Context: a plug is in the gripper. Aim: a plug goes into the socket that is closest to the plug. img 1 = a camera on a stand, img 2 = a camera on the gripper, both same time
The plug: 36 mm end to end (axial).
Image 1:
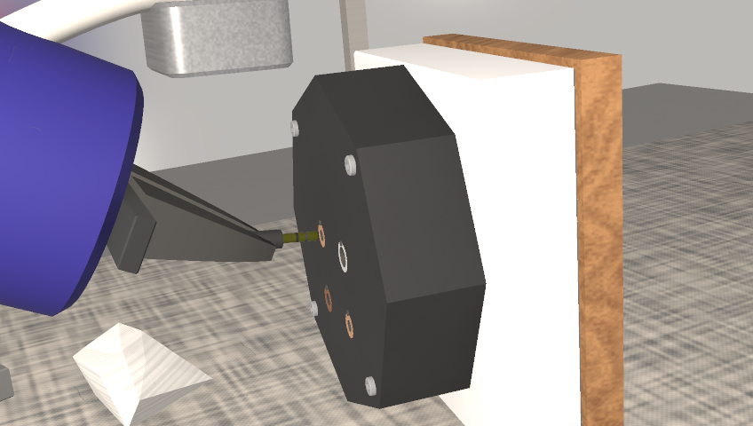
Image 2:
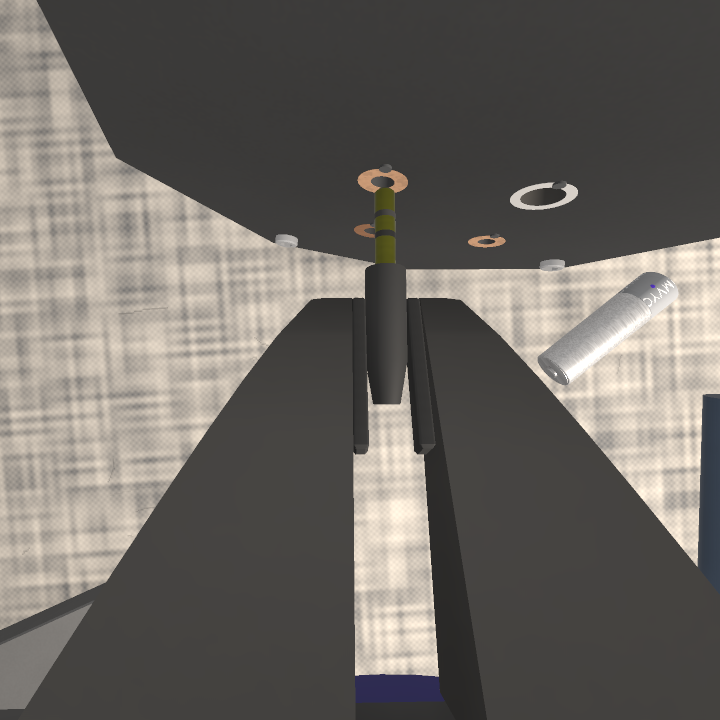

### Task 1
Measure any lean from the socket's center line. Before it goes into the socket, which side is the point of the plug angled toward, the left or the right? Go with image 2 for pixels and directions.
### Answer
It's angled toward the left.
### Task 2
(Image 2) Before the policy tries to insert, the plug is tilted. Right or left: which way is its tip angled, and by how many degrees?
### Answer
Left, 5 degrees
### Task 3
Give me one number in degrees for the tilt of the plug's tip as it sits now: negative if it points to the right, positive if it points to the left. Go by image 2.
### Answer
+5°
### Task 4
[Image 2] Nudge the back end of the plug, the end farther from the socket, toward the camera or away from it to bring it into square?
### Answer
Away from it
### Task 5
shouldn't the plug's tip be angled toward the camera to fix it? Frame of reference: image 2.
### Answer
yes
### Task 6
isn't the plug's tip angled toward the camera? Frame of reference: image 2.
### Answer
no
